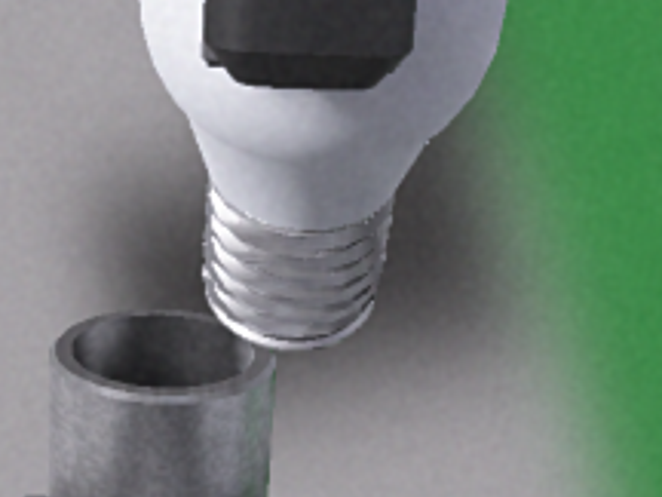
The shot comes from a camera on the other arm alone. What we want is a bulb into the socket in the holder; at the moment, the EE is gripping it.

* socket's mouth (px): (162, 349)
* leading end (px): (289, 288)
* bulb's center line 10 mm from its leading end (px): (300, 183)
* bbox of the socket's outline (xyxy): [71, 315, 253, 388]
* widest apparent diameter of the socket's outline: 183 px
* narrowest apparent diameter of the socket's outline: 73 px
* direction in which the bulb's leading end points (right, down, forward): [-0.02, 0.71, 0.70]
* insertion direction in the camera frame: [-0.04, 0.96, 0.29]
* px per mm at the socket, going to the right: 14.4
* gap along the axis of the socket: 5.2 mm
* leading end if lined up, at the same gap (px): (165, 279)
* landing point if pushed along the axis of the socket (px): (285, 358)
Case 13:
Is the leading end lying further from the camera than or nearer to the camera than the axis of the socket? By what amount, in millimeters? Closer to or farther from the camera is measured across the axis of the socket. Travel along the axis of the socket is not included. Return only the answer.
0.5 mm nearer
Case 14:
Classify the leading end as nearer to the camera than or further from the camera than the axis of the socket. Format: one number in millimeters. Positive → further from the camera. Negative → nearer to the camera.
-0.5
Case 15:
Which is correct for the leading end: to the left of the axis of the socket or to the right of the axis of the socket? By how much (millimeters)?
8.5 mm right
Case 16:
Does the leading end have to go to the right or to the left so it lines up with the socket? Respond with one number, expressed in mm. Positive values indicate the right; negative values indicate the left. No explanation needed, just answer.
-8.5
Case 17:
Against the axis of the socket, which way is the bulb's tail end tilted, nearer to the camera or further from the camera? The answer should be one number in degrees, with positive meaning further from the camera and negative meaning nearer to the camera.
-27.8
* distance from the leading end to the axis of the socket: 8.5 mm
